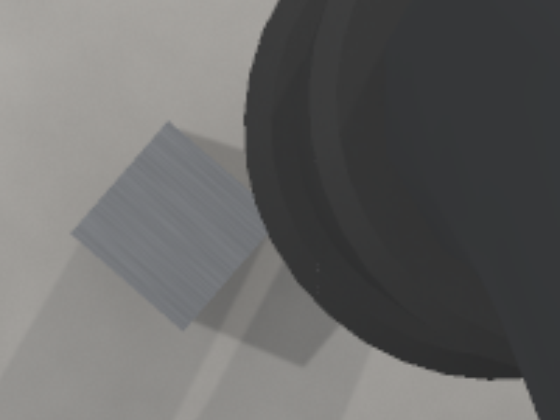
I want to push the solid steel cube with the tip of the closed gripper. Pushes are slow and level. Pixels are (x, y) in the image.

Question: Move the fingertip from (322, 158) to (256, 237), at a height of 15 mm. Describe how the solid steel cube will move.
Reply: It slides, and turns clockwise by about 30° (seen from above).
